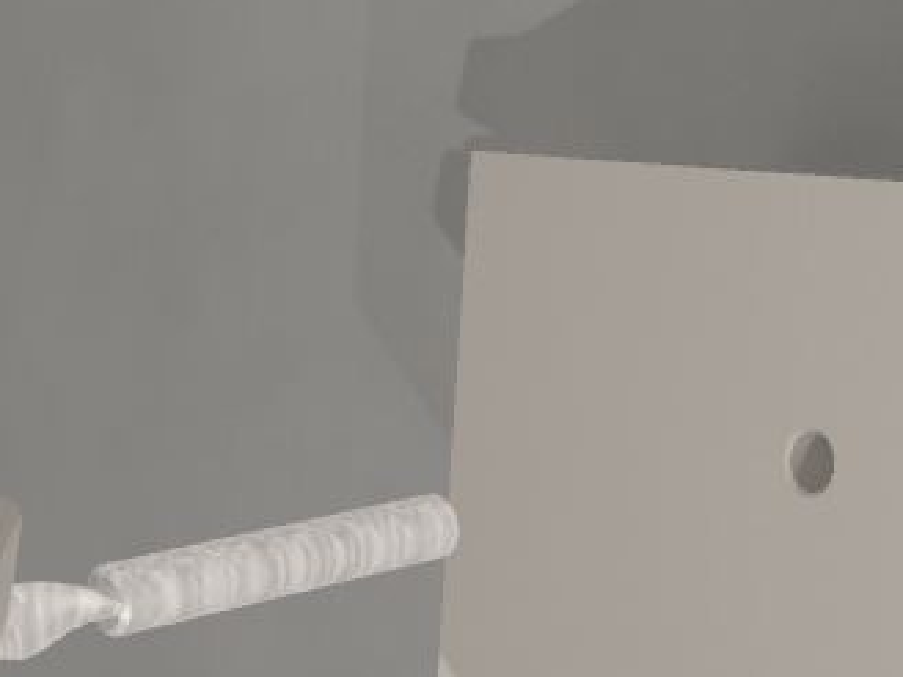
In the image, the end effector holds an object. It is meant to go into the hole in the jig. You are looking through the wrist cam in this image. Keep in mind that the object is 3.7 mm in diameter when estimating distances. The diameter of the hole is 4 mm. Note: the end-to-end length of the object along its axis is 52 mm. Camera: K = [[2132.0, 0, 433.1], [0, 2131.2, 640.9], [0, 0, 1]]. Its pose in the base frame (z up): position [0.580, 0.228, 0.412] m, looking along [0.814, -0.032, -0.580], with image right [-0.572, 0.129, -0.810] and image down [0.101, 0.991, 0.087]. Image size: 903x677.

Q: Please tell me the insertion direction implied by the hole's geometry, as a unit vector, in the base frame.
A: [0.00, 0.00, -1.00]
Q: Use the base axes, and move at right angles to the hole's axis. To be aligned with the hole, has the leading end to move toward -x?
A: No
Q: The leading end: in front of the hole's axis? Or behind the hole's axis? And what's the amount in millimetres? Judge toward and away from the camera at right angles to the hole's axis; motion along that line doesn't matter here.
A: In front, 1.3 mm
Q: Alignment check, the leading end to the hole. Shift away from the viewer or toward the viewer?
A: Away
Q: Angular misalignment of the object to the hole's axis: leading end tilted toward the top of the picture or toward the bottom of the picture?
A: Up
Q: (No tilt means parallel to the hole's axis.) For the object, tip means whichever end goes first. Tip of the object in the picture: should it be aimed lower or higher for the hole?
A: lower
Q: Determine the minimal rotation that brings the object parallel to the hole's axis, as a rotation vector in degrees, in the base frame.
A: [7, 6, 0]
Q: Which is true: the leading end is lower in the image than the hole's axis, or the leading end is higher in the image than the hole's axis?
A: Lower
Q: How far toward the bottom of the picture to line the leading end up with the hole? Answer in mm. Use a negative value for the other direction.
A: -2.4
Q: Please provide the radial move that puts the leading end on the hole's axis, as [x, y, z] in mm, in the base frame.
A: [1.0, -2.6, 0.0]
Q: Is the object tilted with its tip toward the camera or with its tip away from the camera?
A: It's tilted 7° with its tip away from the camera.
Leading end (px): (440, 524)
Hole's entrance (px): (808, 462)
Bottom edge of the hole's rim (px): (810, 492)
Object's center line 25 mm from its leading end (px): (74, 608)
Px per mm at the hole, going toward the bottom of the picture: 15.3
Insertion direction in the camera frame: [0.81, -0.09, 0.58]
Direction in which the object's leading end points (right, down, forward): [0.72, -0.20, 0.66]
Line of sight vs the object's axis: 47°
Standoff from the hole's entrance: 31.0 mm
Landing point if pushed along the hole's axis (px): (824, 498)
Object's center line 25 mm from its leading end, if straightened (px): (36, 552)
